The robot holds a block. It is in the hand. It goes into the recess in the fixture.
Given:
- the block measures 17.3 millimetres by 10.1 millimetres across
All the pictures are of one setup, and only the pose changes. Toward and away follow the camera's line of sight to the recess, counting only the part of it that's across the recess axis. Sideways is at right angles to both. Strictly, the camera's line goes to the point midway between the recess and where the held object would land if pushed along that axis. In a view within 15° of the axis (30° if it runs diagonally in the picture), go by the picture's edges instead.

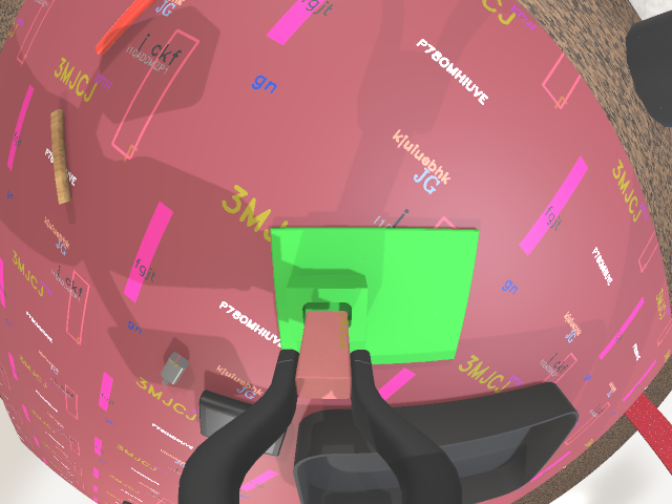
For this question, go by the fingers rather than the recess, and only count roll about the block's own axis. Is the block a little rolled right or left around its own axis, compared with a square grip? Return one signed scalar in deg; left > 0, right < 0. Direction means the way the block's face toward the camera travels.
0
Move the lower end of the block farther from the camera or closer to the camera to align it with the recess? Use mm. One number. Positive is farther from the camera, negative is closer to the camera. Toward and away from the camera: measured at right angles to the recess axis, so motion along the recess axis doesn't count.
0
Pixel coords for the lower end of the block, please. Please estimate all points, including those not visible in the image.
x=327, y=320

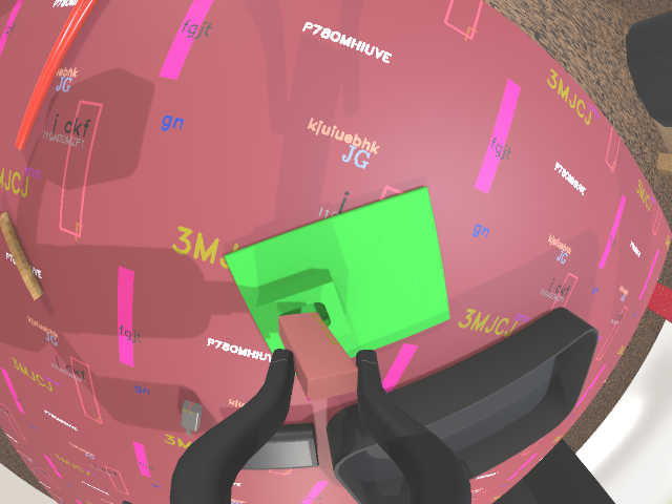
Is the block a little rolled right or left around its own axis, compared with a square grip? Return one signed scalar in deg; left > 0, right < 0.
-4
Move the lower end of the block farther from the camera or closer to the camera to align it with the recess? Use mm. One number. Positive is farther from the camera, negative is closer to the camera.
1
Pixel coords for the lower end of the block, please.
x=298, y=323

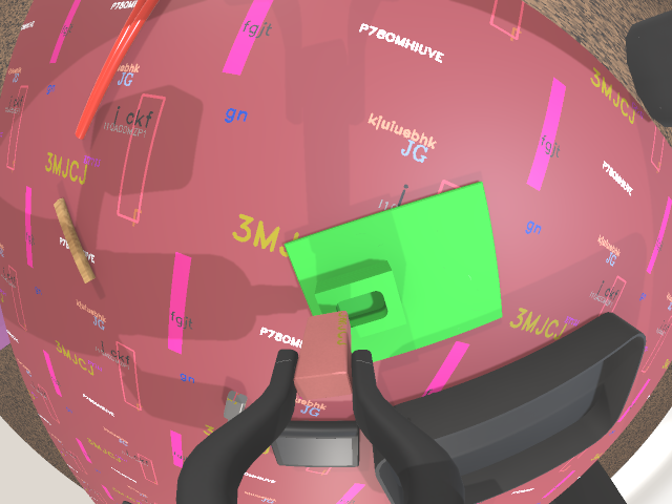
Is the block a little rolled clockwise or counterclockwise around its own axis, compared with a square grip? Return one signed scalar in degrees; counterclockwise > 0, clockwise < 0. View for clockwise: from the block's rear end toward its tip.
12
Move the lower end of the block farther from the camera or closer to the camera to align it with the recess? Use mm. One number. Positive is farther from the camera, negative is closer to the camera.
-4
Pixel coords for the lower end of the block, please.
x=329, y=323

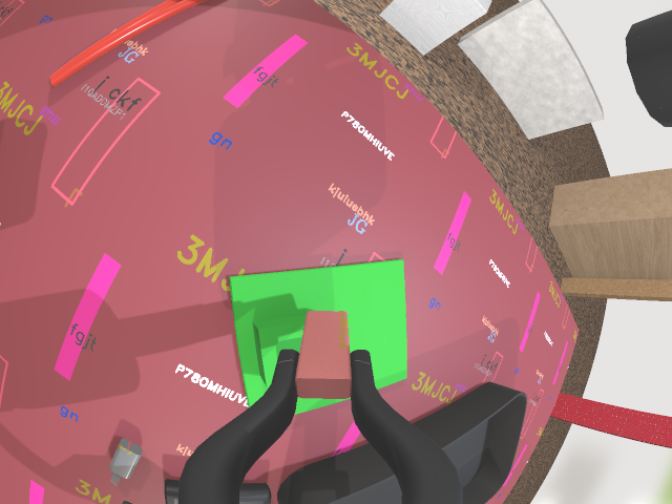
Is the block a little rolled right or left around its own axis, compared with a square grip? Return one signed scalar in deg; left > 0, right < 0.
0
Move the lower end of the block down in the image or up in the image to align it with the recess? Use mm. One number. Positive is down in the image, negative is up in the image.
15
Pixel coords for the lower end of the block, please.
x=327, y=320

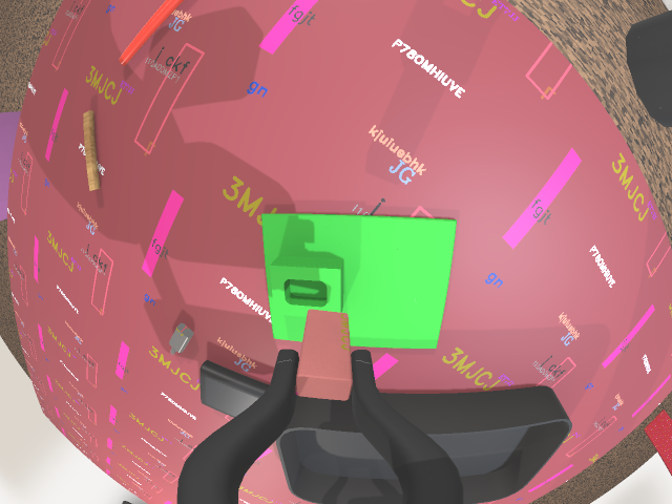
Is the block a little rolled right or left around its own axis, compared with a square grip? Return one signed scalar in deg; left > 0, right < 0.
-7
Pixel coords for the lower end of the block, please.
x=327, y=320

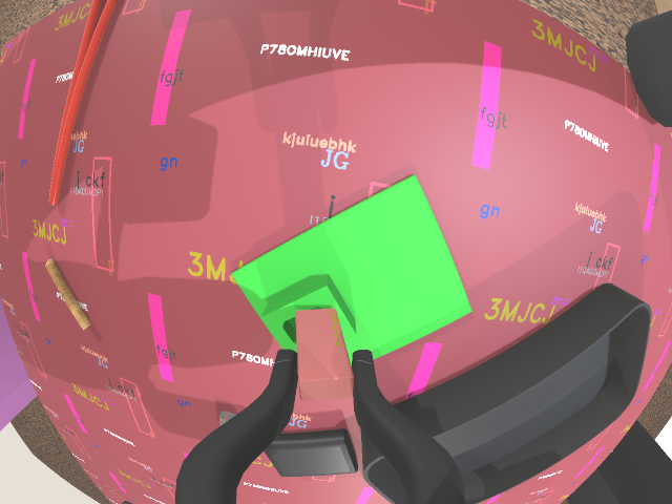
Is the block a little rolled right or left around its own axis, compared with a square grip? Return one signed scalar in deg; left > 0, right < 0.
0
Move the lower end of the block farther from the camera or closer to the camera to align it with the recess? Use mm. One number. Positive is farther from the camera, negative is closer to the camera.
7
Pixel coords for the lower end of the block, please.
x=316, y=318

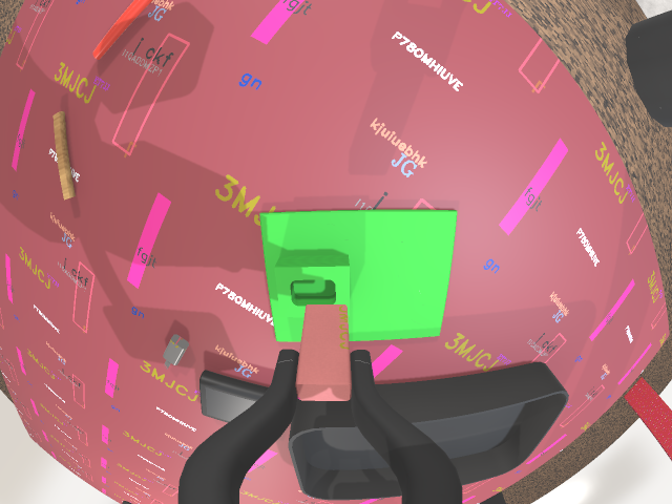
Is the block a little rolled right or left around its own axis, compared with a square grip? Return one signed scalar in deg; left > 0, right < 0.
0
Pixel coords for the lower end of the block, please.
x=326, y=313

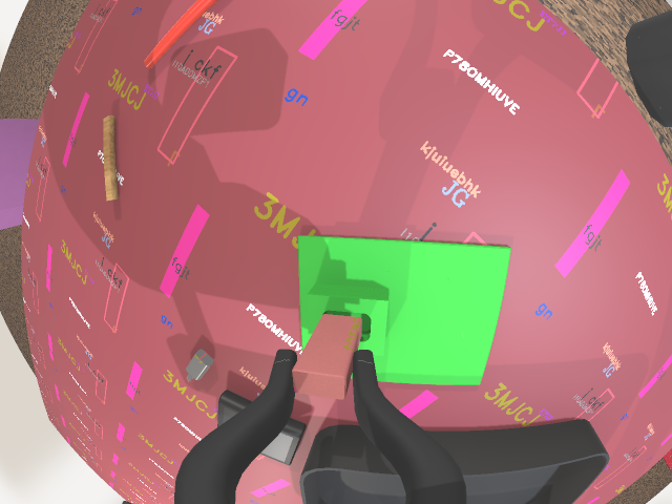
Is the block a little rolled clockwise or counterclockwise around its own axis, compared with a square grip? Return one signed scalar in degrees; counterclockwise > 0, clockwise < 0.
0
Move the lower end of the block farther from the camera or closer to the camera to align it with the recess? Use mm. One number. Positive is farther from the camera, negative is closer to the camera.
0
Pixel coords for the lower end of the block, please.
x=341, y=325
